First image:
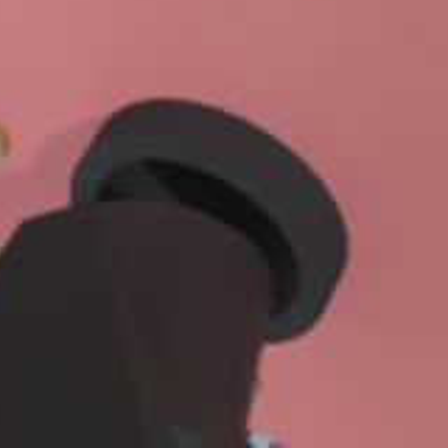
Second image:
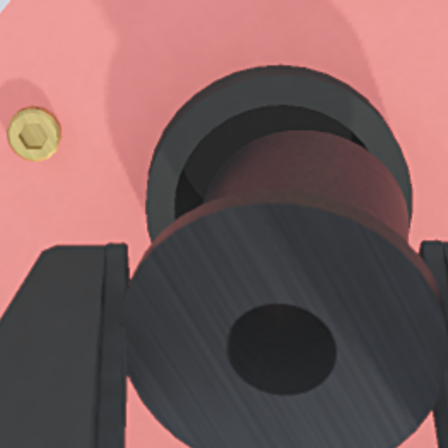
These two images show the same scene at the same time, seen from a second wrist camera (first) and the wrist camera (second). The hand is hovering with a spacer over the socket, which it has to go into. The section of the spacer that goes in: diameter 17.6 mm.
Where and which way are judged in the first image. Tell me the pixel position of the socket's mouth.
(195, 243)
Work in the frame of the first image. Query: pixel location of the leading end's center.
(166, 266)
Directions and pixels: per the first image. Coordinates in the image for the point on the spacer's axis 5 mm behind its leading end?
(152, 321)
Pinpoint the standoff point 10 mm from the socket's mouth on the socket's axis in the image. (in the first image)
(142, 336)
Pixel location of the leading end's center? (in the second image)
(304, 226)
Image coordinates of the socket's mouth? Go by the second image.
(279, 209)
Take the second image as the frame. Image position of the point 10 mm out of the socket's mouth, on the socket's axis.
(287, 247)
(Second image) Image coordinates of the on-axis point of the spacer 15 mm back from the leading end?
(286, 322)
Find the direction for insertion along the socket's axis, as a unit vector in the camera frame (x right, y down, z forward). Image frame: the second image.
[-0.03, -0.37, 0.93]
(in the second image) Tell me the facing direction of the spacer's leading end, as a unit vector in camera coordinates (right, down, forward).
[0.14, -0.53, 0.84]
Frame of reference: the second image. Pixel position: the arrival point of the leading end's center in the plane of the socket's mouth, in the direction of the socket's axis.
(300, 210)
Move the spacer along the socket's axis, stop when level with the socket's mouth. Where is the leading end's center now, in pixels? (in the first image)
(189, 227)
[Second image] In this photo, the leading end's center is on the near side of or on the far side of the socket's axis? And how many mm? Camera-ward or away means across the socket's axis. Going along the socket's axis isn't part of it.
Far side, 0.5 mm
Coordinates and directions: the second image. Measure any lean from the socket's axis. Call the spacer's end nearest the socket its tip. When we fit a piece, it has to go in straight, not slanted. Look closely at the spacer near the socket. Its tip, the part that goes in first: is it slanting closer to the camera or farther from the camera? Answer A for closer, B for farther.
A
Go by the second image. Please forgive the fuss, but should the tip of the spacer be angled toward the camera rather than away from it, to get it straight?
No
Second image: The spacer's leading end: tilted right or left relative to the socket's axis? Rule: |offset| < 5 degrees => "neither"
Right
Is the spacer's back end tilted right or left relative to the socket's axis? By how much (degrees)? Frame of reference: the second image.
Left, 12 degrees
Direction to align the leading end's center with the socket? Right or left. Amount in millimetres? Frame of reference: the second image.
Left, 1.7 mm
